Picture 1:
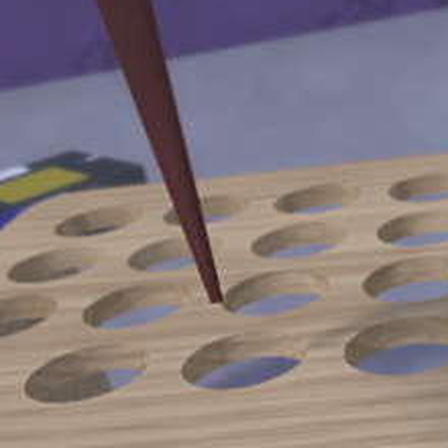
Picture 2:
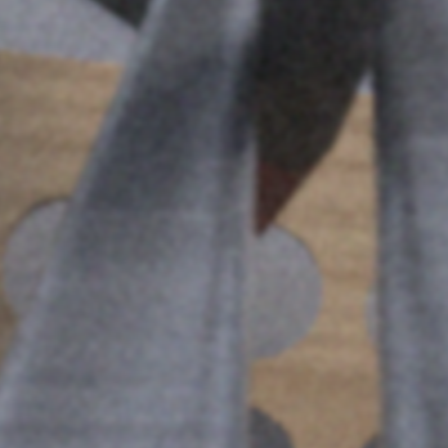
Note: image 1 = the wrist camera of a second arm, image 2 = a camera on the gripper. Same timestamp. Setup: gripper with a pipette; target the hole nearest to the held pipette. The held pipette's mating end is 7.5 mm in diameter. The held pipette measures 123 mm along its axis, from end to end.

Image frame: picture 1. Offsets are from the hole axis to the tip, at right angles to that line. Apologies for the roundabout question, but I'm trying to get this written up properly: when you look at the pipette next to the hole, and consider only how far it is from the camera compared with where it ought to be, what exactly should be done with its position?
Move it farther from the camera
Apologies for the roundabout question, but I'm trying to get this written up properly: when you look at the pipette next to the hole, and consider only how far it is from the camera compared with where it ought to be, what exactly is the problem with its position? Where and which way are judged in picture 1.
It's too close to the camera
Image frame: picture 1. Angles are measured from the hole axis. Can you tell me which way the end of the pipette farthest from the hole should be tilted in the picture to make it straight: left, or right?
Right
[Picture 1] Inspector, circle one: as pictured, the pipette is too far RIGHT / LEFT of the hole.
Left
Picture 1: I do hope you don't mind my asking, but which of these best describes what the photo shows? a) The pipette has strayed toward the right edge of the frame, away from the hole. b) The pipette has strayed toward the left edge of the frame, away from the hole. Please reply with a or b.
b
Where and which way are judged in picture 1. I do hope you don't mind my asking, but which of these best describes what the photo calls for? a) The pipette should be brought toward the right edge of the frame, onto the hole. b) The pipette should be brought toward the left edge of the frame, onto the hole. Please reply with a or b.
a
